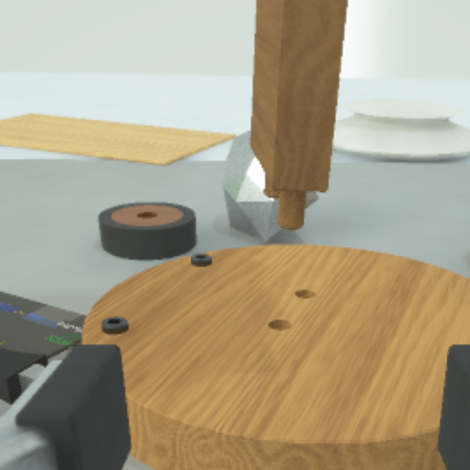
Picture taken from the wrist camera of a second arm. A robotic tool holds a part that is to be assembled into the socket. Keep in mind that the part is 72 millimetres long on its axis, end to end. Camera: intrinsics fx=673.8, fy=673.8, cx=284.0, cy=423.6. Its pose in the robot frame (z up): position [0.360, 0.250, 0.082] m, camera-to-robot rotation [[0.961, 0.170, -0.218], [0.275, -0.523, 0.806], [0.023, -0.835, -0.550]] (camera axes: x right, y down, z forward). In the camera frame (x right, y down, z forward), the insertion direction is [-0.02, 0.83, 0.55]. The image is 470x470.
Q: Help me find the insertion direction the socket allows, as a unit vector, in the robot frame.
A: [0.00, 0.00, -1.00]
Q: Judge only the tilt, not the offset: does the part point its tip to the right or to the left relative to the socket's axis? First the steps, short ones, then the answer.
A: Tip at [282, 210]
30 mm back along its center line: [294, 39]
If it were straight, that would be at [285, 38]
The difference has a component of 8.7 px to the right
At about 5.68 px/mm, that's 8.7 / 5.68 = 1.5 mm
Its rear end leans asin(1.5 / 30) = 3° that way, so its tip points to the left
Final answer: left
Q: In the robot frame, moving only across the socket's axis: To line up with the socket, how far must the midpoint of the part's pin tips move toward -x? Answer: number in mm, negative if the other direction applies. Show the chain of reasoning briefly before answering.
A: Move to the right ≈ 3.0 mm, along [0.97, 0.26, 0.00]
Move away from the viewer ≈ 18.2 mm, along [-0.26, 0.97, 0.00]
x: 3.0 × 0.97 + 18.2 × -0.26 = -1.8 mm
Final answer: 1.8
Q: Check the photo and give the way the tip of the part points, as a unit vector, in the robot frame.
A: [-0.05, 0.00, -1.00]
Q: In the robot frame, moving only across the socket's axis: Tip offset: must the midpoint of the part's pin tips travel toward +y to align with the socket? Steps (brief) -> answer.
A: Move to the right ≈ 3.0 mm, along [0.97, 0.26, 0.00]
Move away from the viewer ≈ 18.2 mm, along [-0.26, 0.97, 0.00]
y: 3.0 × 0.26 + 18.2 × 0.97 = 18.4 mm
Final answer: yes
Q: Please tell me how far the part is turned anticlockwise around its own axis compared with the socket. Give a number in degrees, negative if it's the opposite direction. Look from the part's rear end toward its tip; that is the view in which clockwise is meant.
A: 28
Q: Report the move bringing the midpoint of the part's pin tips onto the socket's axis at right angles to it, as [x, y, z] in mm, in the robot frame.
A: [-1.8, 18.4, 0.0]
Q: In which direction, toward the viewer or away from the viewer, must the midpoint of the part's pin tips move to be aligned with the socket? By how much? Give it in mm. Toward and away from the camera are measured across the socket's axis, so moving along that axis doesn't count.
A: away, 18.2 mm
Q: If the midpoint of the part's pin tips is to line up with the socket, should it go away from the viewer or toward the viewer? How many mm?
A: away, 18.2 mm
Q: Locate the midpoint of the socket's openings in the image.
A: [293, 308]
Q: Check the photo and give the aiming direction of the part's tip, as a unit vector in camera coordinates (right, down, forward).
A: [-0.07, 0.82, 0.56]
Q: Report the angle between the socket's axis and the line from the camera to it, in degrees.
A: 66 deg
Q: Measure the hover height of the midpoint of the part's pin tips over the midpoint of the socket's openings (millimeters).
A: 29.1 mm
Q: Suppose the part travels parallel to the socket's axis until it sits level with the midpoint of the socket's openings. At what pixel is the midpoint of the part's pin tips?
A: [279, 341]
